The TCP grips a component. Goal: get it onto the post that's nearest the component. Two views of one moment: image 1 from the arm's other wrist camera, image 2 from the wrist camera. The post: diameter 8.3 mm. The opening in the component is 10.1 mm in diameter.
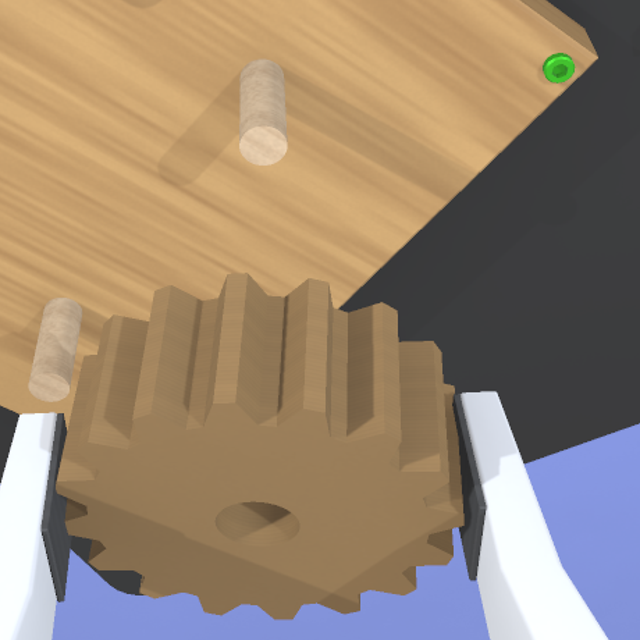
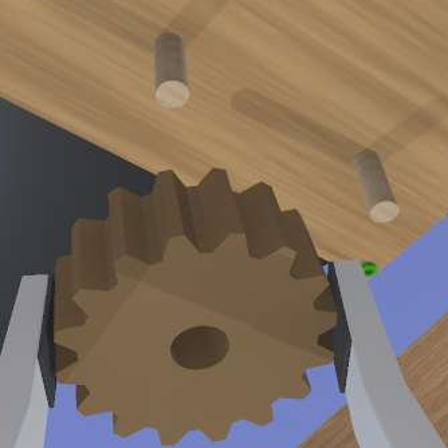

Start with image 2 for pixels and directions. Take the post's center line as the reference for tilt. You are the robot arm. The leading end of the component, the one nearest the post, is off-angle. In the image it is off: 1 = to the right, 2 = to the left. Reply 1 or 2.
2

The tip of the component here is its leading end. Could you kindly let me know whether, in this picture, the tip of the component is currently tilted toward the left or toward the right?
The tip is tilted toward the left.

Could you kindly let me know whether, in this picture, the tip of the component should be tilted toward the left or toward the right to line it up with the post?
The tip should be tilted toward the right.

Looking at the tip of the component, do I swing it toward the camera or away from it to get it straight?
Toward
